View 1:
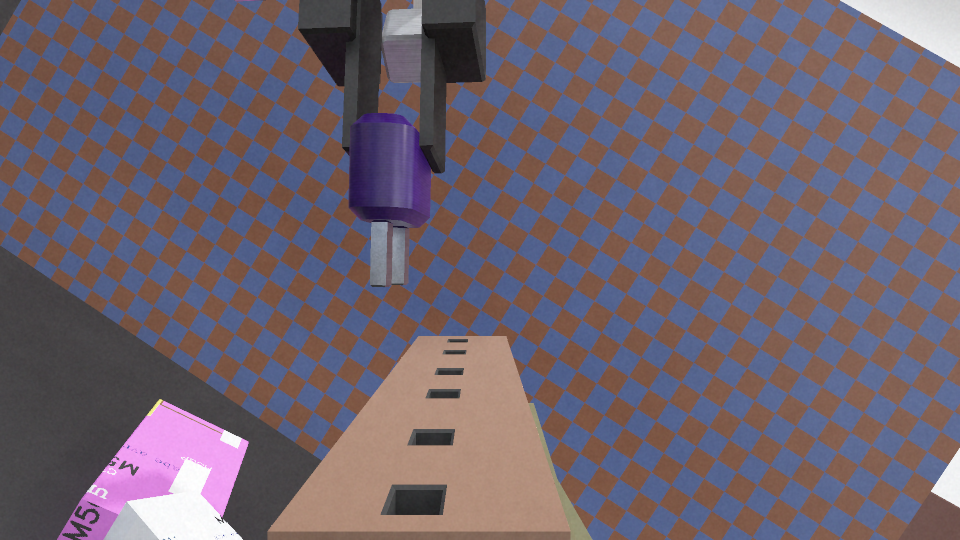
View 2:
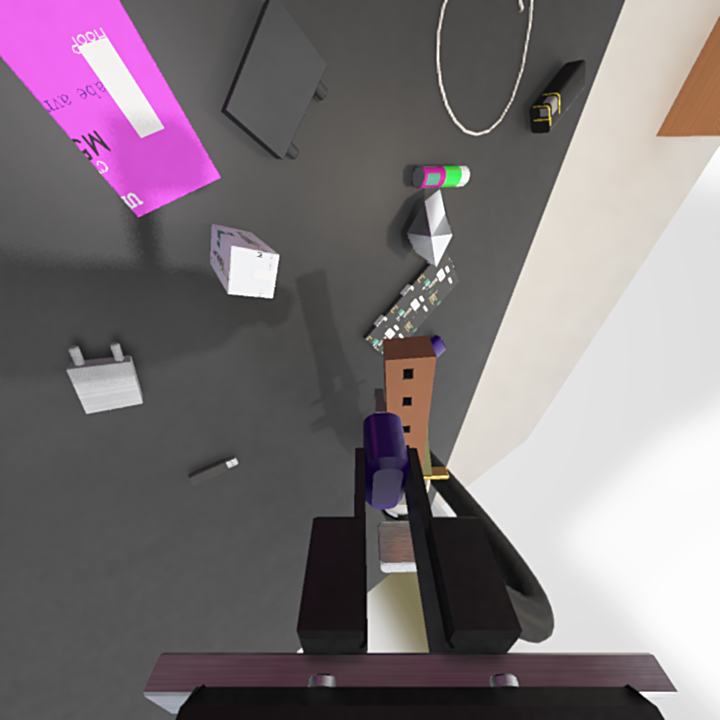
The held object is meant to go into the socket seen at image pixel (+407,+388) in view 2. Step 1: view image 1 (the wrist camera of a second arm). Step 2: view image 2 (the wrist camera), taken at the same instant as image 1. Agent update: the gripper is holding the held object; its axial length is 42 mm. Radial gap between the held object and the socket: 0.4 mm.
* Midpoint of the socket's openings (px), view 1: (456, 346)
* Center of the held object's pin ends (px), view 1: (390, 285)
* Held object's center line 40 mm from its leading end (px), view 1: (394, 135)
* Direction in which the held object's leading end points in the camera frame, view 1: [-0.02, 1.00, 0.00]
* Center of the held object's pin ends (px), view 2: (377, 407)
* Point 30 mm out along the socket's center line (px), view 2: (416, 434)
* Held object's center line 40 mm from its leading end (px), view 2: (385, 485)
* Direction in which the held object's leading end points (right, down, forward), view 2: [-0.03, -0.63, 0.78]
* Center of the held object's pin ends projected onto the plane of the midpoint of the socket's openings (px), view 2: (375, 385)
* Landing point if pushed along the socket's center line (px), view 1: (390, 344)
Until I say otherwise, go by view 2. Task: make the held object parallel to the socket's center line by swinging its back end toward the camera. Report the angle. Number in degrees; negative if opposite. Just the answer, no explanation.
-1
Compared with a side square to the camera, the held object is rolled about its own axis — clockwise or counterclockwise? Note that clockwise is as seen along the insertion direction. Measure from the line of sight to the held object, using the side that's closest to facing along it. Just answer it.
Clockwise
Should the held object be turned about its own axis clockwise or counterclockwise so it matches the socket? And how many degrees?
Counterclockwise, 5°
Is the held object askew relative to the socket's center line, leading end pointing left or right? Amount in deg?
Left, 1°
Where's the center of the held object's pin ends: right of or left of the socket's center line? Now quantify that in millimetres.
Left, 17 mm
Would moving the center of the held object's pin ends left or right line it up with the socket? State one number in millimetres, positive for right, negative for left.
17
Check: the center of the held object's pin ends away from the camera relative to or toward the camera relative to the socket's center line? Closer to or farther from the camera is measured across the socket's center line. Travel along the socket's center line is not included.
Toward
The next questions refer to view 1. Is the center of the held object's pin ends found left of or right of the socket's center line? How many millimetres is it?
Left, 17 mm
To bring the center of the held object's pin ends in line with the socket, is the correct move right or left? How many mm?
Right, 17 mm
